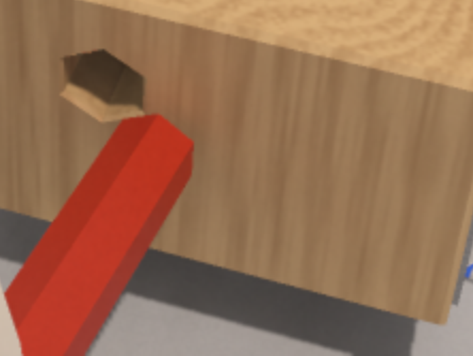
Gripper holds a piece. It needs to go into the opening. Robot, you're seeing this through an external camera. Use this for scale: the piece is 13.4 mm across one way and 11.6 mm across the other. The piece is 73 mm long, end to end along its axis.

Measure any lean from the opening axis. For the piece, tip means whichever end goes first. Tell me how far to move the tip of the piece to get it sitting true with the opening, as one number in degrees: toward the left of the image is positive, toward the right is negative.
8°
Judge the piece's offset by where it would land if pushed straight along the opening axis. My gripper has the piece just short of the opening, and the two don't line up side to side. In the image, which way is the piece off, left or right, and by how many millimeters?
Right, 11.1 mm
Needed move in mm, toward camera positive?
6.3 mm
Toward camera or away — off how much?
6.3 mm away from the camera.
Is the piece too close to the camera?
No.
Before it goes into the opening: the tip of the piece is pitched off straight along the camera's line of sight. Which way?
Away from the lens
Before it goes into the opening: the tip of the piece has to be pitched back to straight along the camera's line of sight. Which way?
Toward the lens
